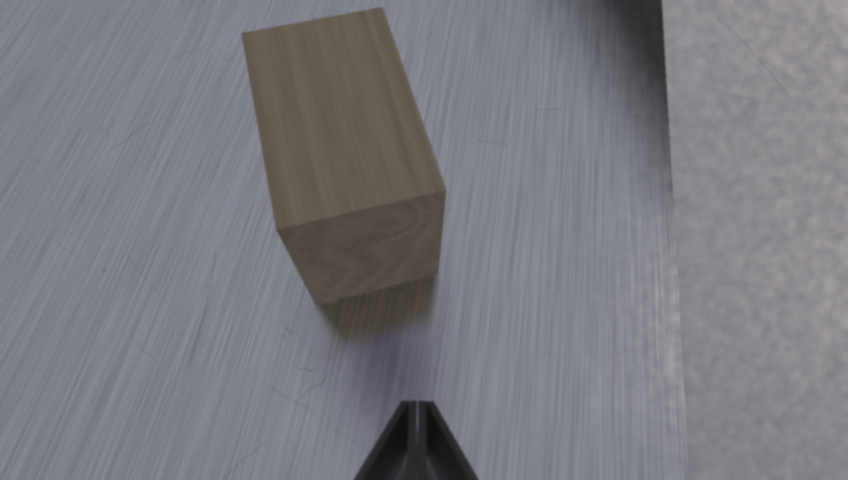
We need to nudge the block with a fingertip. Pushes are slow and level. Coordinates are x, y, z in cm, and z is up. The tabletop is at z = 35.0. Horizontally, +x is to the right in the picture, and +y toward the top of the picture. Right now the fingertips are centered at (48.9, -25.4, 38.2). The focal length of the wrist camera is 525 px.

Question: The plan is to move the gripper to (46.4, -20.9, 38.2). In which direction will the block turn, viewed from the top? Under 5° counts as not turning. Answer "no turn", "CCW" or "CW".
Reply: CW
